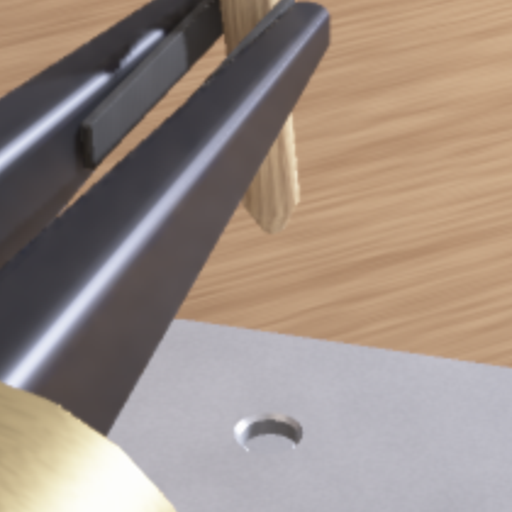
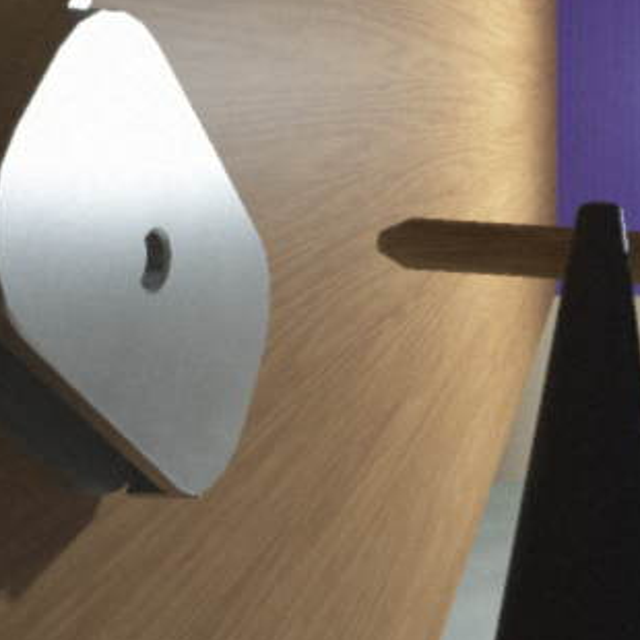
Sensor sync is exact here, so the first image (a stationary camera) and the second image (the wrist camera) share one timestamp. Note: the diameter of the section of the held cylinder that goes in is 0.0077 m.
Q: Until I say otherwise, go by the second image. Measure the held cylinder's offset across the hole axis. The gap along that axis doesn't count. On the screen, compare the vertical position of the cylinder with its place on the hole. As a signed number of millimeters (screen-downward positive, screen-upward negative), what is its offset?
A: -2.8 mm
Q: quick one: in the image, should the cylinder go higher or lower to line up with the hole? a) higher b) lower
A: b
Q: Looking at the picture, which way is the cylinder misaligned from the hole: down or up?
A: Up
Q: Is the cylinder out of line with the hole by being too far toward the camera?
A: No
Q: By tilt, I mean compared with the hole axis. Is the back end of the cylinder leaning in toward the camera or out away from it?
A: toward
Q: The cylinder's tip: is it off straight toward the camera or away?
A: Away, by 4°.
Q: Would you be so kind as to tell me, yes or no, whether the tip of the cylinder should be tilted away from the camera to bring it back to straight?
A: No
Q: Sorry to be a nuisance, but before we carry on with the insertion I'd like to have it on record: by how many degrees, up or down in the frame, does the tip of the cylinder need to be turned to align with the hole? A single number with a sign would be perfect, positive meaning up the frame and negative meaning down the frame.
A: -4°
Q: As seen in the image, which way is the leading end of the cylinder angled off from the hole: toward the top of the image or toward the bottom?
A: top
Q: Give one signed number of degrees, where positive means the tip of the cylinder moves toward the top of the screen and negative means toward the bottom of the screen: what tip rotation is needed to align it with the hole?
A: -4
